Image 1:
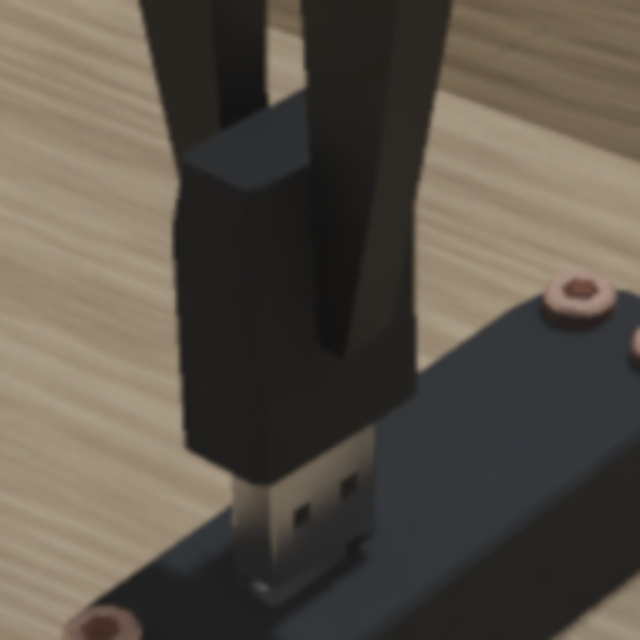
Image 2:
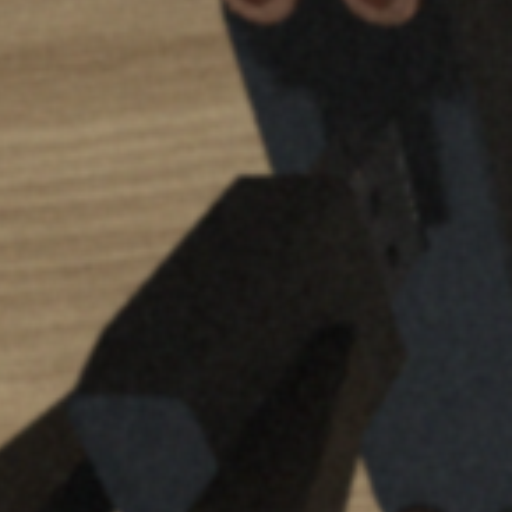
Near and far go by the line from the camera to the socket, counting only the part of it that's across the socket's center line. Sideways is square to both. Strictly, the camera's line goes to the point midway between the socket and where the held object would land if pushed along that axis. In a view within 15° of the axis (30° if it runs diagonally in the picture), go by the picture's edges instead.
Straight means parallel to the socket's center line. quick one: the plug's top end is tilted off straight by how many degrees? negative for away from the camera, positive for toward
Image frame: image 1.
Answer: -5°
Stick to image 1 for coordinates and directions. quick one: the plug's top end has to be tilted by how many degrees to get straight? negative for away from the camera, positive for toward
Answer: +5°
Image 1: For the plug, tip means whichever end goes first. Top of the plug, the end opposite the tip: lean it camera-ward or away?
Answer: Camera-ward
